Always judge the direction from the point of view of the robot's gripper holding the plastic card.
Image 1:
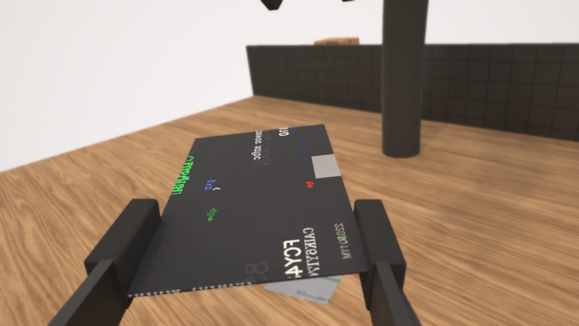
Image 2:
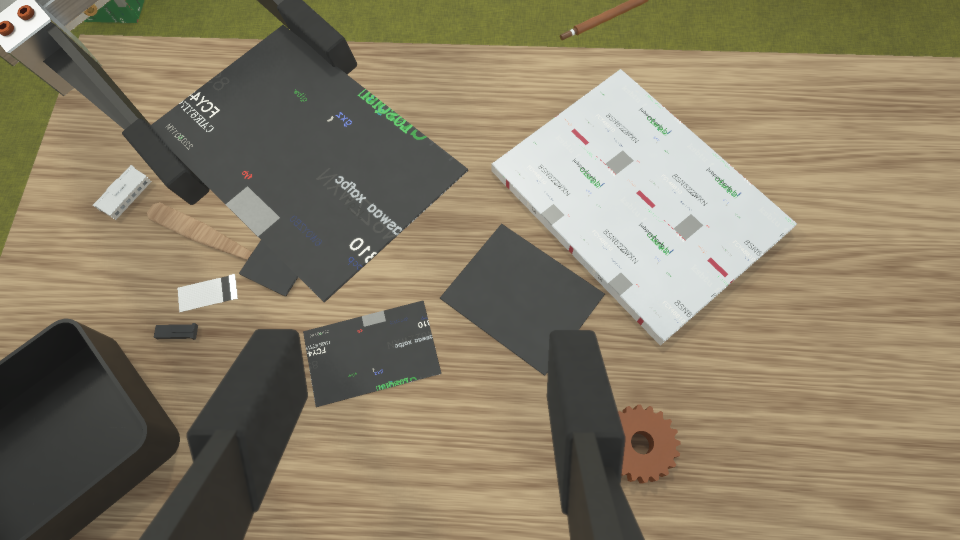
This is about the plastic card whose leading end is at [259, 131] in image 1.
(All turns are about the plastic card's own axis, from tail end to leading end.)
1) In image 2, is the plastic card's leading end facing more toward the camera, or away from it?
Toward
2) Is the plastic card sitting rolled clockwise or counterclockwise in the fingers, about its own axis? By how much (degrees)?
Counterclockwise, 5°
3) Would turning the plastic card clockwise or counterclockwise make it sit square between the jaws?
Clockwise
